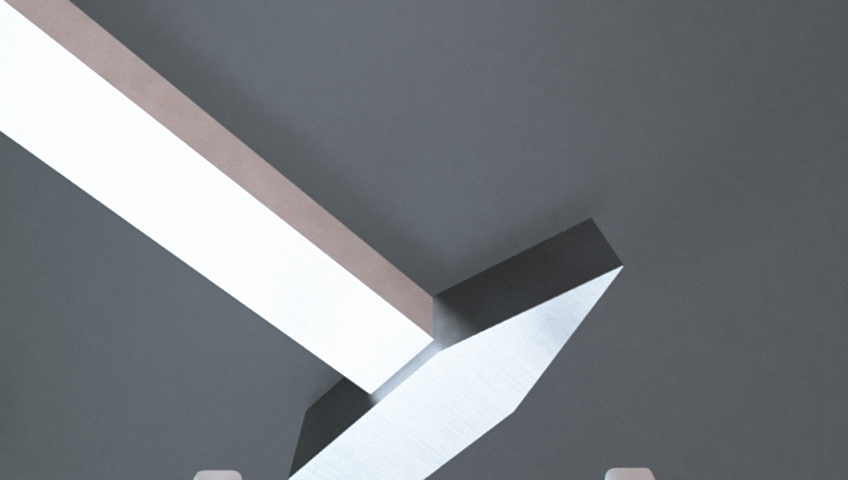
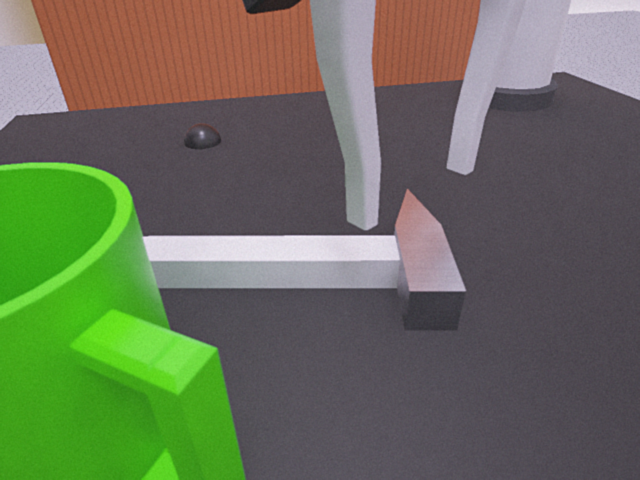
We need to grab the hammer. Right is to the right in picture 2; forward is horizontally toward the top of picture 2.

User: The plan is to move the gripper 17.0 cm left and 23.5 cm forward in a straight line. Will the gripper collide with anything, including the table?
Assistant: No.
